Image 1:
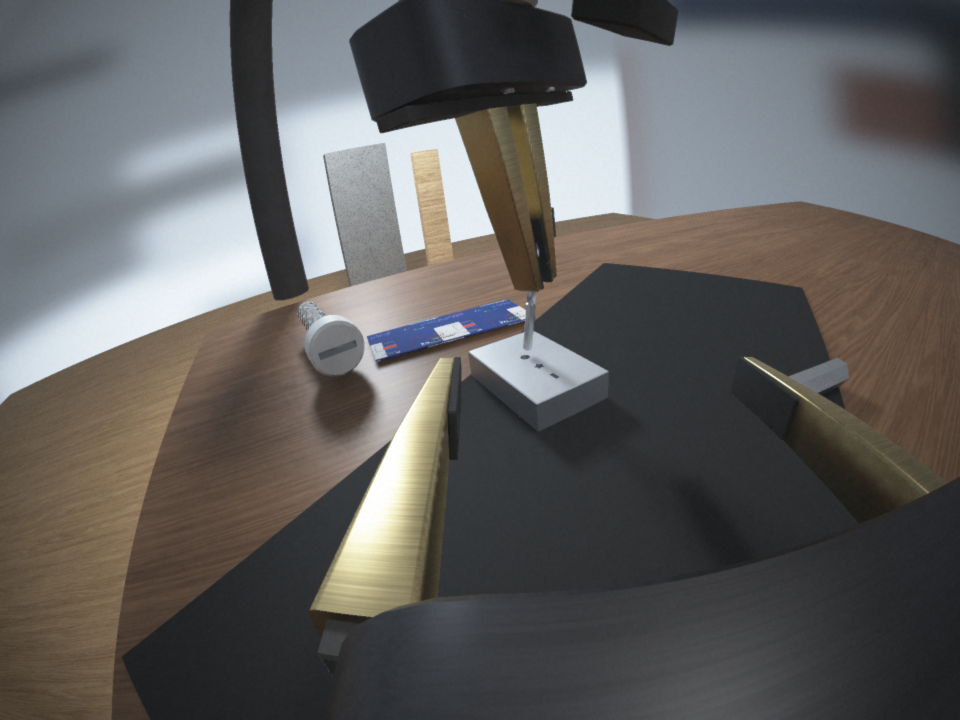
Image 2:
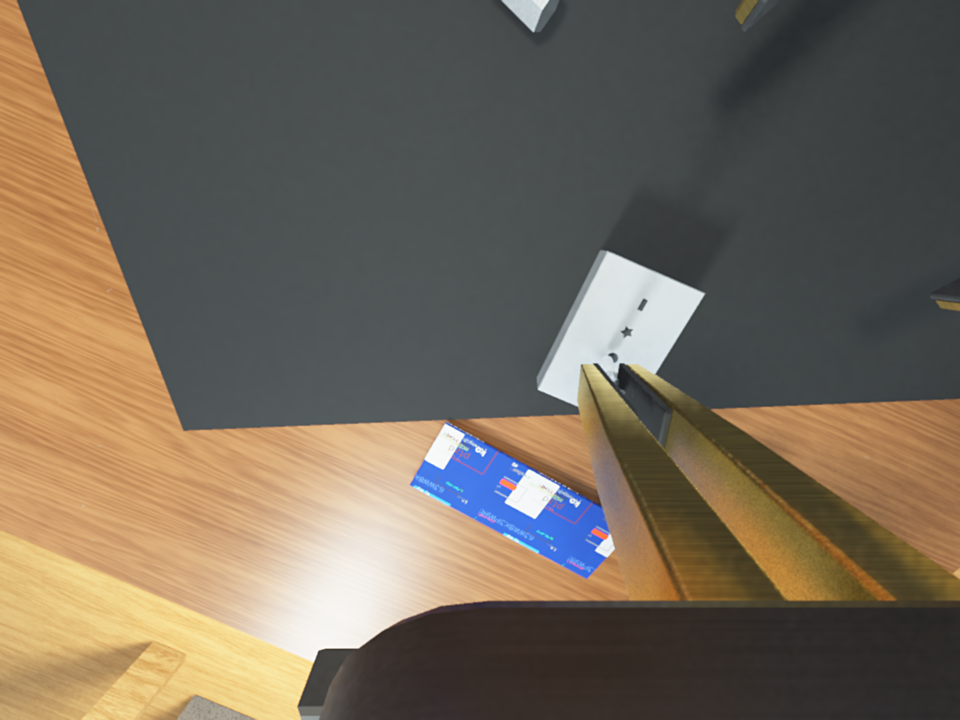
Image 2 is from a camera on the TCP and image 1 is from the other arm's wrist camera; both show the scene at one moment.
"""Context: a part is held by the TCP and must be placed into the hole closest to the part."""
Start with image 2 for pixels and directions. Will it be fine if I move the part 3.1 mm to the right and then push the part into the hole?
No. Tilt the part's rear end 8° to the right and 4° toward the bottom of the picture, pivoting on its leading end. Then make that move, and push it straight in.
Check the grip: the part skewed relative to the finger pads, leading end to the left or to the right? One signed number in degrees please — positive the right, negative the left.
15
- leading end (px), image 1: (527, 349)
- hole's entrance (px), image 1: (525, 357)
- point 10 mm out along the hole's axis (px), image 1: (523, 340)
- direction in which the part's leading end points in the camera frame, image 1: [-0.03, 0.92, 0.39]
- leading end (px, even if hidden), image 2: (606, 360)
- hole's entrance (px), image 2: (612, 358)
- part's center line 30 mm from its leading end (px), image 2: (612, 379)
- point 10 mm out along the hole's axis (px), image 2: (617, 365)
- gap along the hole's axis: 3.3 mm
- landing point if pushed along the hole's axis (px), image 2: (605, 358)
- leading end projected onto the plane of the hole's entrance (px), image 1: (527, 354)
